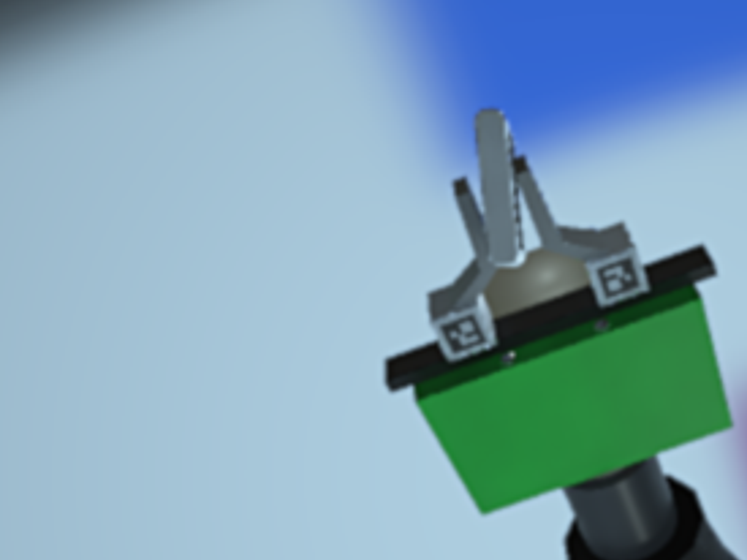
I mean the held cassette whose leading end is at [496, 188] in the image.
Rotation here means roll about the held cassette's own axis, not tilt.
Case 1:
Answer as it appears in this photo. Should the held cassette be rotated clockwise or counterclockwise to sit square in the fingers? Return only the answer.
counterclockwise
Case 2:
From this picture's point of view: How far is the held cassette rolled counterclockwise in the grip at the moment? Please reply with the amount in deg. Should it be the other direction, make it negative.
-15
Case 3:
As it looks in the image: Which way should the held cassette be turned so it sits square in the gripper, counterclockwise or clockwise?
counterclockwise
